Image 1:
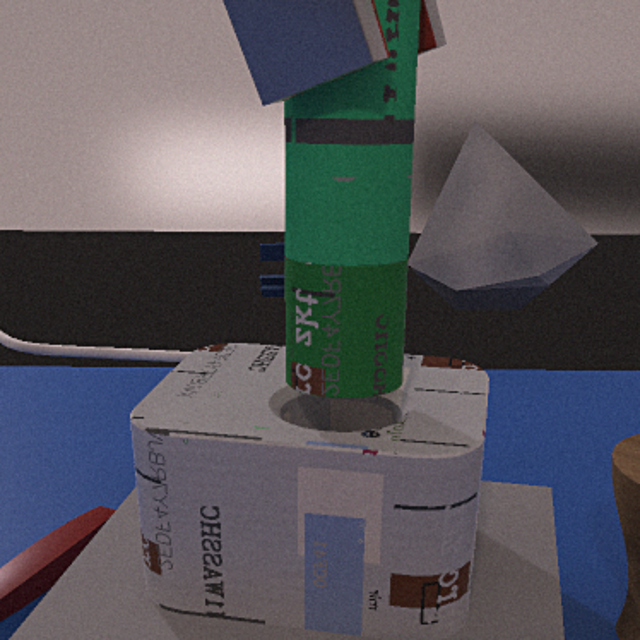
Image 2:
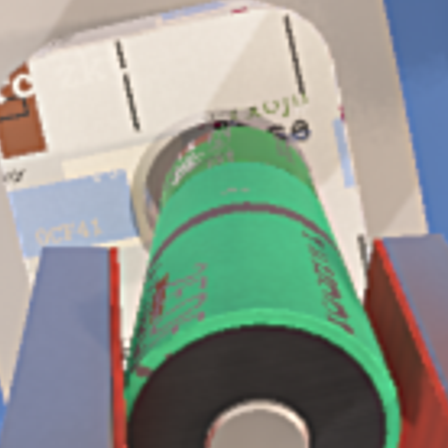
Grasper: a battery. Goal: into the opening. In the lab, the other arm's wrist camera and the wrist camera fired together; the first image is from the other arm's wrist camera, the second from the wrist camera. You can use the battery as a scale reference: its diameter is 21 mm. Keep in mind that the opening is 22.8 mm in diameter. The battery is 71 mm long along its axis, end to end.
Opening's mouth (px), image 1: x=341, y=402
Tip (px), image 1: x=344, y=382
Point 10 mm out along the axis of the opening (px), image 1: x=342, y=350
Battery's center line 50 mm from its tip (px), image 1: x=350, y=78
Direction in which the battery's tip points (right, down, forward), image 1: [-0.01, 0.93, 0.37]
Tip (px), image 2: x=238, y=199
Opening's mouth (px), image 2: x=222, y=199
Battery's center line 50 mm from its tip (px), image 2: x=249, y=337
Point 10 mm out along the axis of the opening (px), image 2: x=228, y=216
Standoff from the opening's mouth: 5 mm
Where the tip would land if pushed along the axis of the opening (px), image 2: x=235, y=191
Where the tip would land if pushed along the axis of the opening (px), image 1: x=343, y=407

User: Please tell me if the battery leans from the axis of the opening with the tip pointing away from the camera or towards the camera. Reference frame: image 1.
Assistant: Towards

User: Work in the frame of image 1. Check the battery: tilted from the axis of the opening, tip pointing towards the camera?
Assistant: Yes

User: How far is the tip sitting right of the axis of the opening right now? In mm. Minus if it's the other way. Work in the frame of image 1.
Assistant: 0

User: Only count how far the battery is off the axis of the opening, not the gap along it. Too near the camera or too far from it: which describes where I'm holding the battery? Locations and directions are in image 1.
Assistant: Too near the camera.

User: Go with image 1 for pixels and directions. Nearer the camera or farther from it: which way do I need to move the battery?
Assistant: Farther from it.
